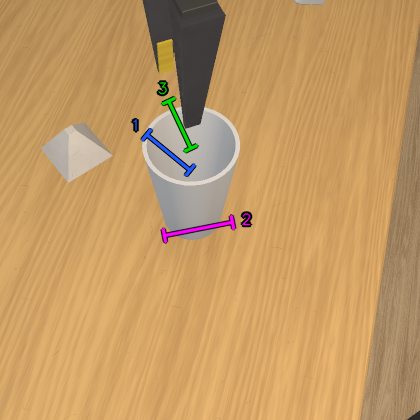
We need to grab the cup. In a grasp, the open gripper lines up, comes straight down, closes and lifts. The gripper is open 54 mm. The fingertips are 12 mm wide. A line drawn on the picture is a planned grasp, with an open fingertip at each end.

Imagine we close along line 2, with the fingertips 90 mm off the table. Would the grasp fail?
Yes.
